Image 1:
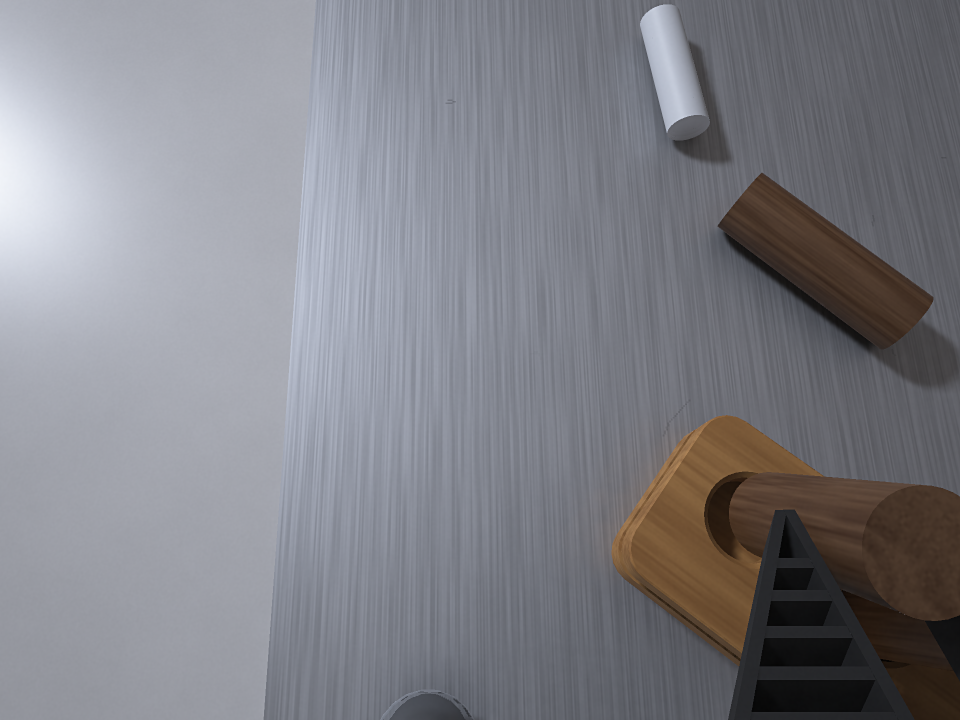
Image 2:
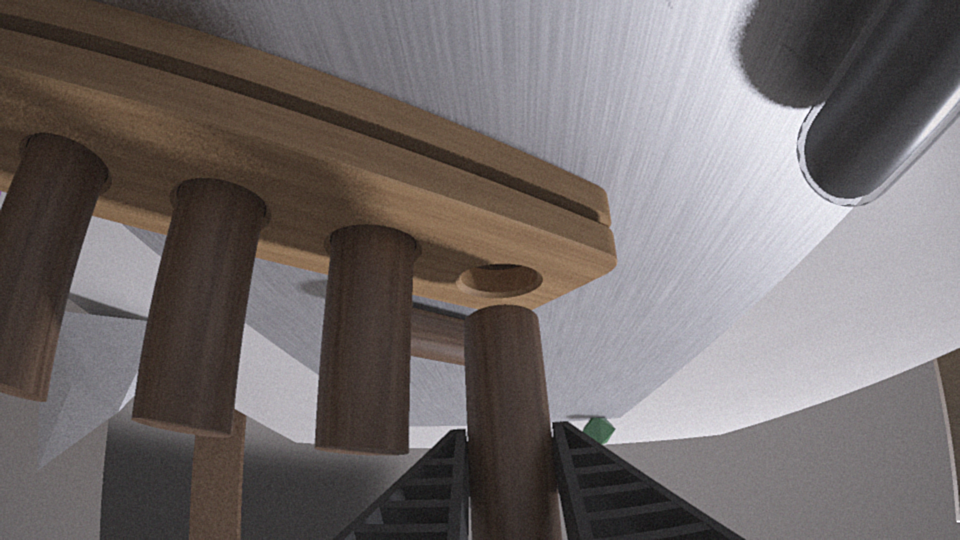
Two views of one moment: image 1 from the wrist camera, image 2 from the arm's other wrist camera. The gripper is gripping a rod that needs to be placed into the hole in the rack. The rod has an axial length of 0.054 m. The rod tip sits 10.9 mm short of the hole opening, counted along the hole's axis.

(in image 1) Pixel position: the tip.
[771, 515]
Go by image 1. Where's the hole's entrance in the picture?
[751, 519]
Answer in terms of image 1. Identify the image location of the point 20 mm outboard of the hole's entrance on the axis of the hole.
[790, 510]
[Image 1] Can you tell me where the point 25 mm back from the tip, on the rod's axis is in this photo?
[828, 528]
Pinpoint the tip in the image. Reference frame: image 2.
[501, 324]
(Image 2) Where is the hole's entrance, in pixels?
[499, 282]
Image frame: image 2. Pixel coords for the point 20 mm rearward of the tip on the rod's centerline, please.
[507, 403]
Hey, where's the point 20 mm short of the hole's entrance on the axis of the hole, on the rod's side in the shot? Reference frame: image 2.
[502, 361]
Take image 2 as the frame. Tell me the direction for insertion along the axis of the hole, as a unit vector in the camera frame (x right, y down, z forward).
[-0.02, -0.91, 0.42]
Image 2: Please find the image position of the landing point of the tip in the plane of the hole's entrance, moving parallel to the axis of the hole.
[499, 282]
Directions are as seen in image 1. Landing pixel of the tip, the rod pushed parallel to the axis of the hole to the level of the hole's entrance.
[751, 519]
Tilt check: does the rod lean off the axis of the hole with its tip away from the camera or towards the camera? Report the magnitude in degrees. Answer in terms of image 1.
4.3° away
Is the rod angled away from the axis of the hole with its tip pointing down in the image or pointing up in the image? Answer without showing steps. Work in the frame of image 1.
Up
